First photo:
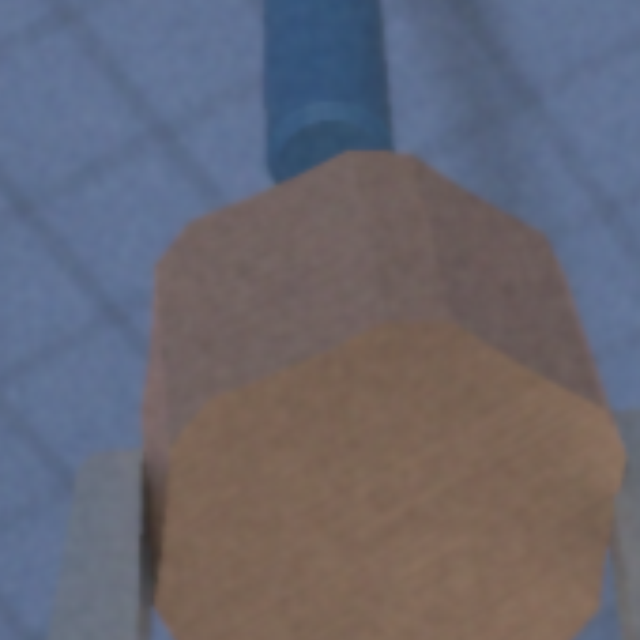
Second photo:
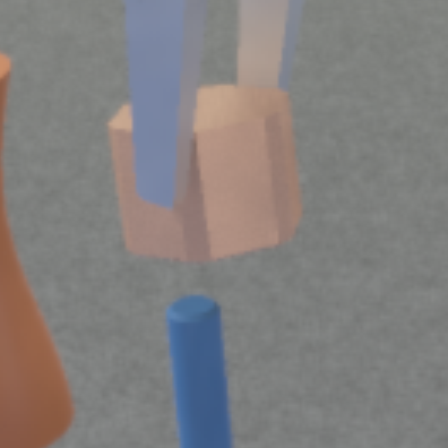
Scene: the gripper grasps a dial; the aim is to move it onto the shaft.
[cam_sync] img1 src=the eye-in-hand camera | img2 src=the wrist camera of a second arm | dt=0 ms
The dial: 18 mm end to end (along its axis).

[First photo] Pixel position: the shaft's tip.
(330, 162)
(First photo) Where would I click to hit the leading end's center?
(354, 341)
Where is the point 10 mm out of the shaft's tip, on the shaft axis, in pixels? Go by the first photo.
(335, 263)
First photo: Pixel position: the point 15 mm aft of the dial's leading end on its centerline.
(384, 498)
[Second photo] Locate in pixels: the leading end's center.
(215, 232)
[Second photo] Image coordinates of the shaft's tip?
(192, 305)
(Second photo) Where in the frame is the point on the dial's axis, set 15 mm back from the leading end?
(201, 128)
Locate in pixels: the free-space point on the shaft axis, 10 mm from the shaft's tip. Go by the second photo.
(186, 241)
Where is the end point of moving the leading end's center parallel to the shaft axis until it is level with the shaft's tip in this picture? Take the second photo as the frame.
(222, 307)
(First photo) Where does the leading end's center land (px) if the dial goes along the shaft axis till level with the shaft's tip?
(347, 222)
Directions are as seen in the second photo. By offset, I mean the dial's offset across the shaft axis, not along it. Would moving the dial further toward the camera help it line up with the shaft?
No
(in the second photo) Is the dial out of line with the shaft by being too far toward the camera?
Yes
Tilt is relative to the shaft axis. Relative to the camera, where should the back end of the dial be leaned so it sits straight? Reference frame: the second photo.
Toward the camera
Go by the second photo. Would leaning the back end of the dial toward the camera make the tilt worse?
No
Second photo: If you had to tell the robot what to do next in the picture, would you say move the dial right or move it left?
I'd say move it left.
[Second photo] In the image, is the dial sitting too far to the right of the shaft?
Yes
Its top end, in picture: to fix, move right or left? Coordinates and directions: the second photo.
right
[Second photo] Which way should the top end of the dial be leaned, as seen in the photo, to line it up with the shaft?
Right
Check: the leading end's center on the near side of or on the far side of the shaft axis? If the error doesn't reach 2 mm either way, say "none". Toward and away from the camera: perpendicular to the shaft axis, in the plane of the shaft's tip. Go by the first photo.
far side
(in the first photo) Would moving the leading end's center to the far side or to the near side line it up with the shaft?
near side
